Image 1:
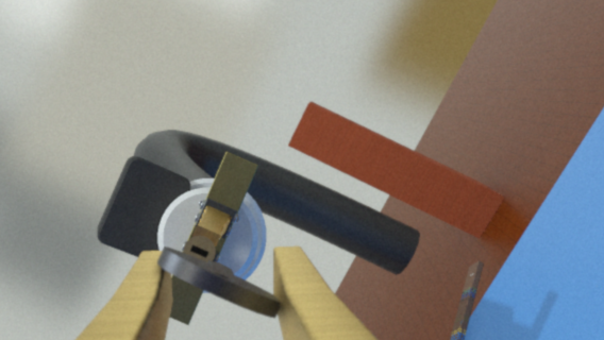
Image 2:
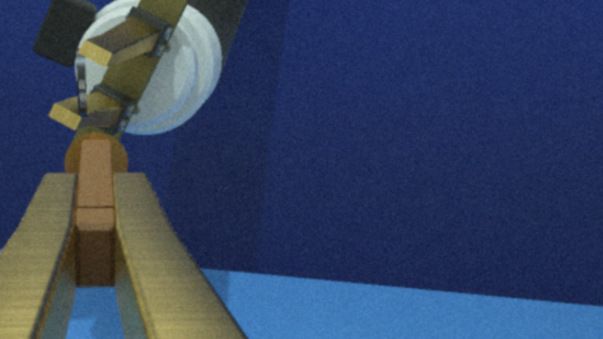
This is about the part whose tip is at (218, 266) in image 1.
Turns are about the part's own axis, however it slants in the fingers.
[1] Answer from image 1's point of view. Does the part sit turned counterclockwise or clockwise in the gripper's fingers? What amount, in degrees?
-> clockwise, 27°
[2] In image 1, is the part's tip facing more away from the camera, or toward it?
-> away
